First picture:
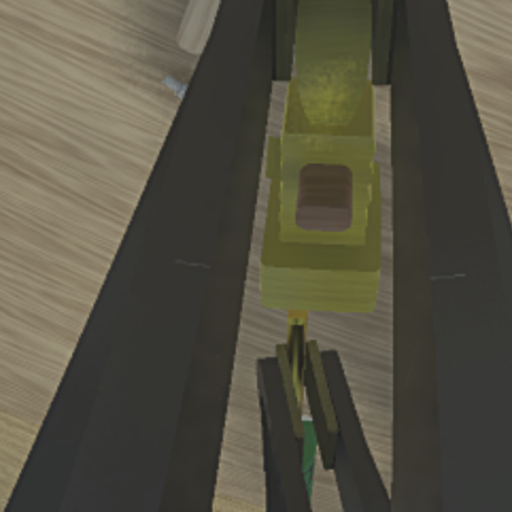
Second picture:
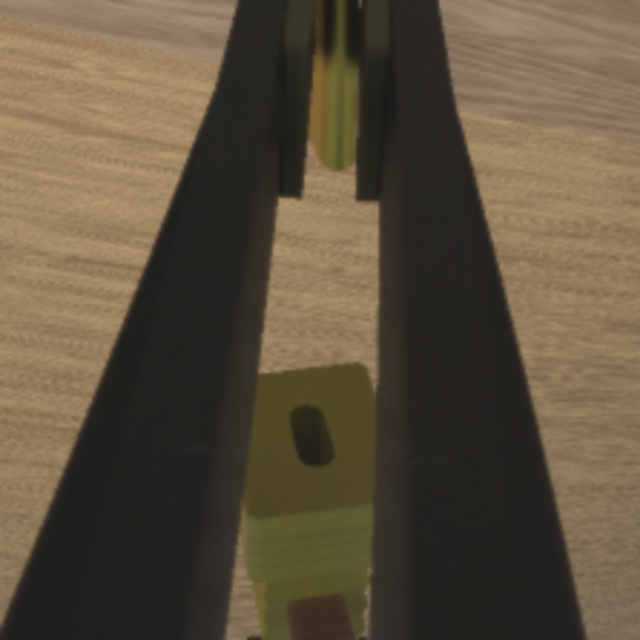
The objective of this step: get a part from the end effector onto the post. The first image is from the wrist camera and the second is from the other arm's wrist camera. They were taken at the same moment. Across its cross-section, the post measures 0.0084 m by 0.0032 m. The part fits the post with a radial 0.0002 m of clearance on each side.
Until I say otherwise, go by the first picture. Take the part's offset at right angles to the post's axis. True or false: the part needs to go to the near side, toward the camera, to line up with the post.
False
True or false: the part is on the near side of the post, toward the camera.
True
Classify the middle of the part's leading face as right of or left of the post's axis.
right
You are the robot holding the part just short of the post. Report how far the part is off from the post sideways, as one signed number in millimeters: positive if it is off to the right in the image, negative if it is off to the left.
+3.1 mm
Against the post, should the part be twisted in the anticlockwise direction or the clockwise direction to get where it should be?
clockwise
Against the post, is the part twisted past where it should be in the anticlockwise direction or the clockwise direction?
anticlockwise
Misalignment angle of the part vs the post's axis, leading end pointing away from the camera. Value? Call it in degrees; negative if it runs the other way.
0
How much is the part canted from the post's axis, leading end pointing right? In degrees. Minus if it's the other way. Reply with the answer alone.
0
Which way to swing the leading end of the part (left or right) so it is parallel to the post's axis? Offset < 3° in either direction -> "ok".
ok
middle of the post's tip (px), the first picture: [298, 303]
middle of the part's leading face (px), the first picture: [321, 255]
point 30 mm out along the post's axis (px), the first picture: [303, 182]
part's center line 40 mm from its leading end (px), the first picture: [333, 24]
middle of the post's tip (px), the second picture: [330, 152]
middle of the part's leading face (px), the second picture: [311, 435]
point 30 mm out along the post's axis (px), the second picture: [323, 393]
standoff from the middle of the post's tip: 25.7 mm
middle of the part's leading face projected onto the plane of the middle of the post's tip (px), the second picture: [316, 217]
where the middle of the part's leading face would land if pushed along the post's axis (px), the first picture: [314, 353]
